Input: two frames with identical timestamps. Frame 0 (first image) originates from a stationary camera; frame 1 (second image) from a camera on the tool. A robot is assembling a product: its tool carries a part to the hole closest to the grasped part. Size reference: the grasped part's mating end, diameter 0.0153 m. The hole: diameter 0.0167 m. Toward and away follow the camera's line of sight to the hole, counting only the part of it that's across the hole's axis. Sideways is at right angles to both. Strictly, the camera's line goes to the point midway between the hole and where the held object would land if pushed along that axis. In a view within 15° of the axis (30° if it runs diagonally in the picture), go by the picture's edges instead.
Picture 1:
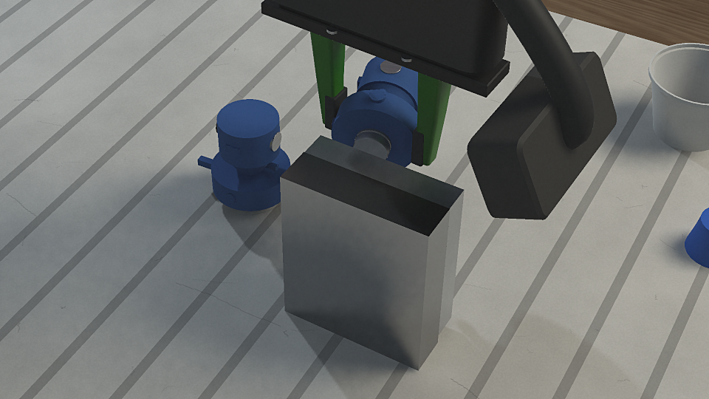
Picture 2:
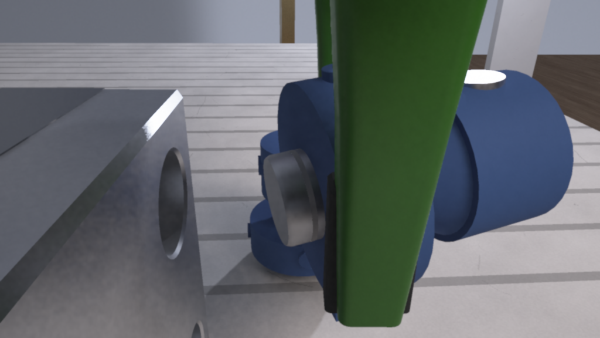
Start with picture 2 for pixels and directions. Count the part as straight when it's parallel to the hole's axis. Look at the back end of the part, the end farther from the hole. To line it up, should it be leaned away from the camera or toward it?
Toward it

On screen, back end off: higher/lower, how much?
Higher, 13°

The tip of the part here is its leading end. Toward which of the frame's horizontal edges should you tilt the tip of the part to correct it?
Toward the top edge
